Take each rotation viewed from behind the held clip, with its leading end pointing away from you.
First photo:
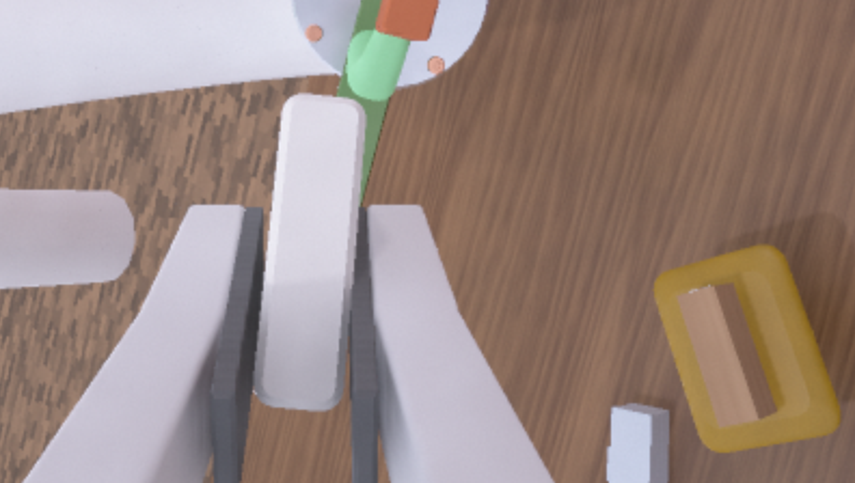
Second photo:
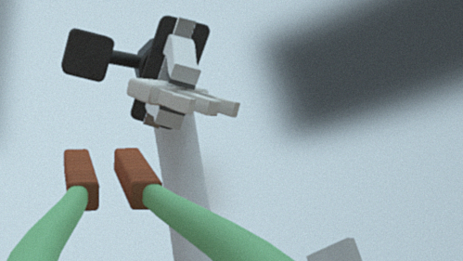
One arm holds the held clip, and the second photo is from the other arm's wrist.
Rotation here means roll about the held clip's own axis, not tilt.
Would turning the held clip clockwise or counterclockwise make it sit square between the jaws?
counterclockwise
